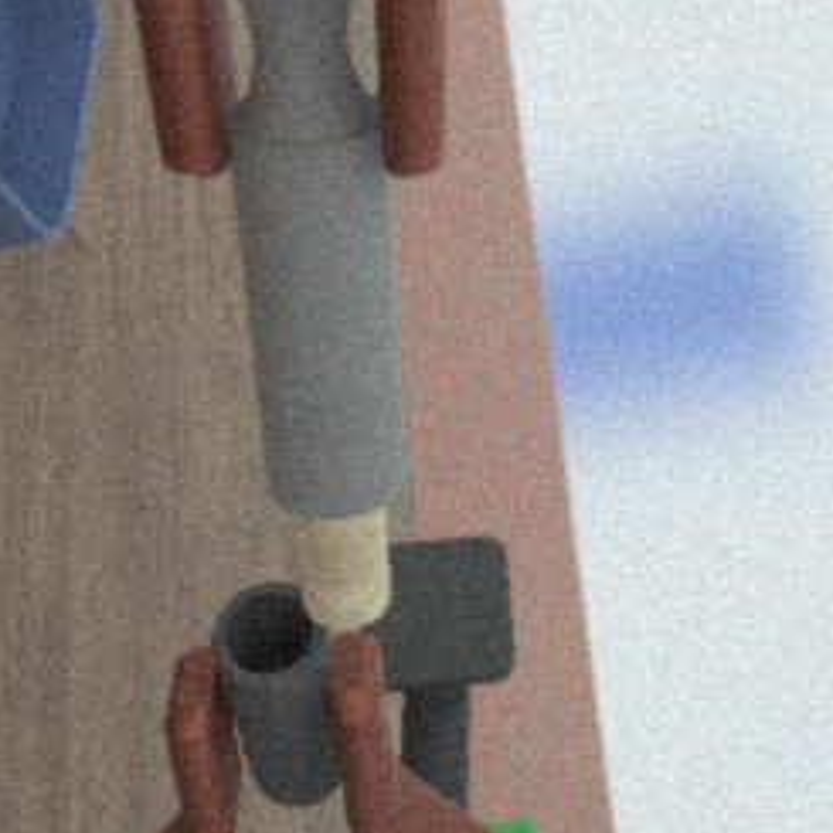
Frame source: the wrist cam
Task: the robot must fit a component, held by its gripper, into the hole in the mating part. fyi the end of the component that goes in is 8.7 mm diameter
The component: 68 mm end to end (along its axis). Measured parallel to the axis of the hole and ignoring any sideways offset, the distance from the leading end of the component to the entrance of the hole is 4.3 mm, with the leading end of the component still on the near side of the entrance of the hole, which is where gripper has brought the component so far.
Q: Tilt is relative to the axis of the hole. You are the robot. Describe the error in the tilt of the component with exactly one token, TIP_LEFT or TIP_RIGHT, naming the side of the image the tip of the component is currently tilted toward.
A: TIP_LEFT

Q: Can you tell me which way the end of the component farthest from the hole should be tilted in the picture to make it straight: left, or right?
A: Left

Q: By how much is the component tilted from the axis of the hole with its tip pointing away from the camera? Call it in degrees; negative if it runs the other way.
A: -19.5

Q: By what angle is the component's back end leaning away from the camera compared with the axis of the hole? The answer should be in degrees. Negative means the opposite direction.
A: 19.5
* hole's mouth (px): [269, 632]
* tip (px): [347, 599]
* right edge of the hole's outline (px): [312, 622]
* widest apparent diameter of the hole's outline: 90 px
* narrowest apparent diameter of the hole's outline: 79 px
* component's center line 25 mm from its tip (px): [330, 401]
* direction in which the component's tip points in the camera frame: [-0.01, 0.86, 0.51]
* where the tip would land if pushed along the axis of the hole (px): [349, 617]
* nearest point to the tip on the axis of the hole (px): [265, 614]
